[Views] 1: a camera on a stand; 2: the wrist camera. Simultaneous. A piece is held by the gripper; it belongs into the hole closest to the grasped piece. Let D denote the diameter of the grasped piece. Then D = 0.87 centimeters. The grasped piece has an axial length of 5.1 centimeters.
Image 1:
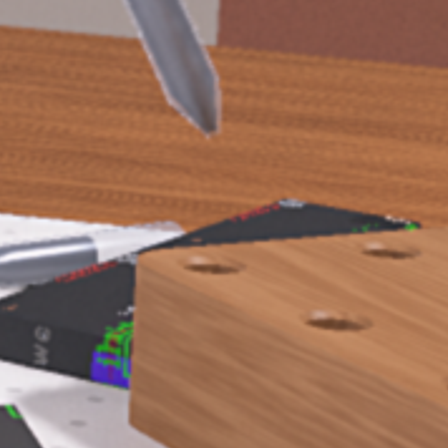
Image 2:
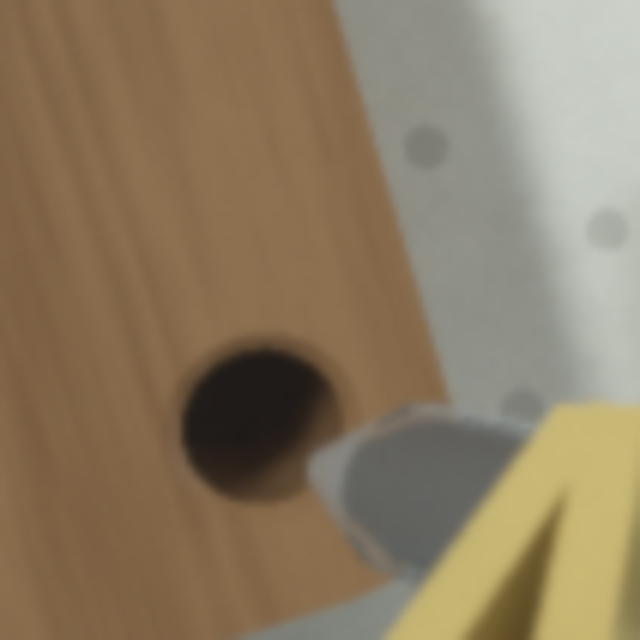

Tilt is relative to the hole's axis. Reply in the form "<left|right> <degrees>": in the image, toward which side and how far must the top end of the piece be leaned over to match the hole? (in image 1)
right 26
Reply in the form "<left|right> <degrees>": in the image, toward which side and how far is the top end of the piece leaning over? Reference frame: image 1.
left 26
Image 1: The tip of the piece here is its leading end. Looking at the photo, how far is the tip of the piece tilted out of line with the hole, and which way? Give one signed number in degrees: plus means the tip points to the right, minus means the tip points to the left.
26°
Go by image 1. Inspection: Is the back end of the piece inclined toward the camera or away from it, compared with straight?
The back end is inclined 8° toward the camera.
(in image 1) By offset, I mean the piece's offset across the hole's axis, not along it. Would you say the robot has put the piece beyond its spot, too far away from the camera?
No
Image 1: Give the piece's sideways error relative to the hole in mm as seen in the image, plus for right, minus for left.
-0.8 mm
